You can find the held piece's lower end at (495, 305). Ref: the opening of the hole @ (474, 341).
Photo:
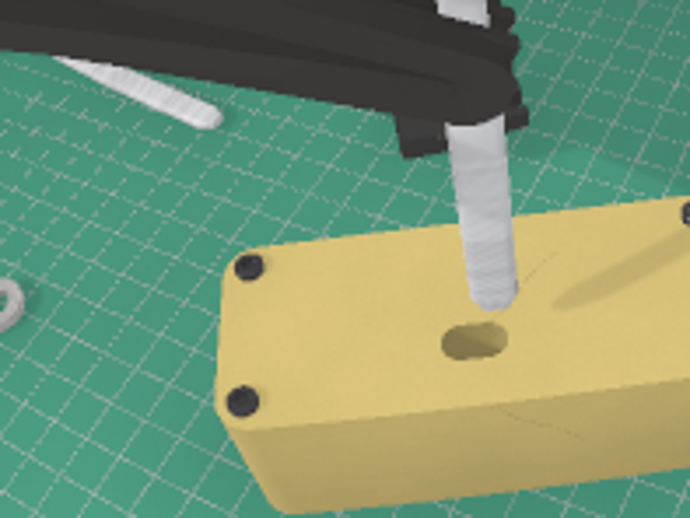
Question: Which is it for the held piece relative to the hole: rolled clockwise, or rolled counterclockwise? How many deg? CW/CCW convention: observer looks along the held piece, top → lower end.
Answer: 0 deg
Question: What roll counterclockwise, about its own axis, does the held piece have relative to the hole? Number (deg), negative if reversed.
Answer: 0
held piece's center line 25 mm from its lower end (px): (484, 210)
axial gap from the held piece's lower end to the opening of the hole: 10 mm
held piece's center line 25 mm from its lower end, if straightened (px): (484, 210)
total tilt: 0 deg
